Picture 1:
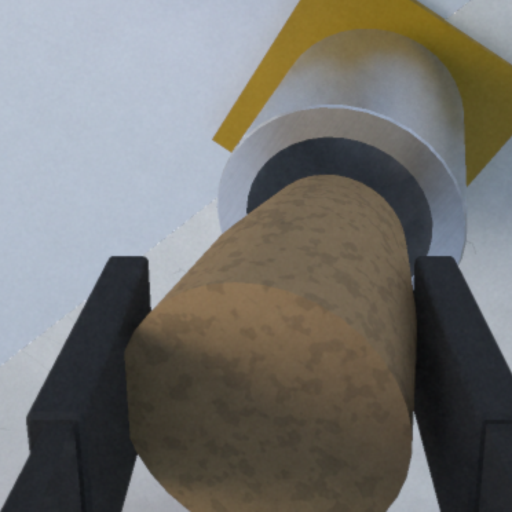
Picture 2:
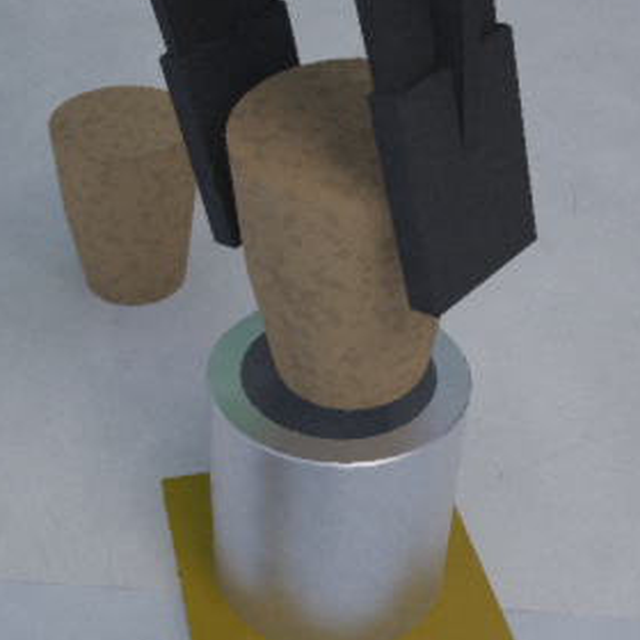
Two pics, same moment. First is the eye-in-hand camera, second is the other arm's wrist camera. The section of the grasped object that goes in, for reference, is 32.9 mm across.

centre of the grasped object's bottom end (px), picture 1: [331, 244]
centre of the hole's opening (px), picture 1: [336, 222]
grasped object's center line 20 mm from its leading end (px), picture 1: [306, 304]
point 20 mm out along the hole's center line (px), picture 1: [316, 290]
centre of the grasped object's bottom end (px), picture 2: [351, 353]
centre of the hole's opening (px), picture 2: [338, 372]
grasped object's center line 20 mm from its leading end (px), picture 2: [350, 262]
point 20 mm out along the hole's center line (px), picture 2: [343, 276]
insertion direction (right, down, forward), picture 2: [0.02, 0.73, 0.69]
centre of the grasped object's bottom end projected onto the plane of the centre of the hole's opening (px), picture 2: [350, 366]
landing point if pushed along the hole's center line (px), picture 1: [334, 235]

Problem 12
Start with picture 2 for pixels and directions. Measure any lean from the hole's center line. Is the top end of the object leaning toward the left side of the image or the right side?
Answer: Left side

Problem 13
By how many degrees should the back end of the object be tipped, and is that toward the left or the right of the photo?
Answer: 3°, toward the right.

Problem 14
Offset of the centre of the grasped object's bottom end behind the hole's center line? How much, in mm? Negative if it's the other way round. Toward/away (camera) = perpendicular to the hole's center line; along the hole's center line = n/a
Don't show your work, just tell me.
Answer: 1.7

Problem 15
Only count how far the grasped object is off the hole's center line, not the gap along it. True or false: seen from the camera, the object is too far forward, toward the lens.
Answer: False

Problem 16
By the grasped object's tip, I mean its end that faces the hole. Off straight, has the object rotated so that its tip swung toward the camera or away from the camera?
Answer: Away from the camera

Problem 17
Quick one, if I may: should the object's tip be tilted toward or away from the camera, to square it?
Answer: Toward

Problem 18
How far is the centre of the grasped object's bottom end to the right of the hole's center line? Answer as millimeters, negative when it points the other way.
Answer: 2.1

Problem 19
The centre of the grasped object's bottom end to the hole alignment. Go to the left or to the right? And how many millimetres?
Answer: 2.1 mm left
